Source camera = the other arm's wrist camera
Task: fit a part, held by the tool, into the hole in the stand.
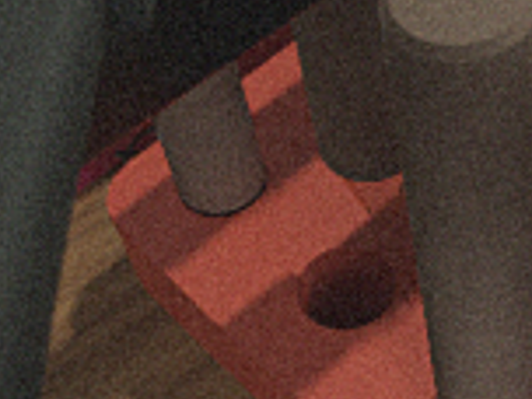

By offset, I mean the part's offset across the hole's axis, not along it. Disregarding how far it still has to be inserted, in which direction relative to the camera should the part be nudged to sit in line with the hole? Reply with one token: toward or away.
toward
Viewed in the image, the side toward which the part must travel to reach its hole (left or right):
Left
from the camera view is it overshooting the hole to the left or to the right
to the right
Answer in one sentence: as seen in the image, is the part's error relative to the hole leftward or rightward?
Its error is rightward.
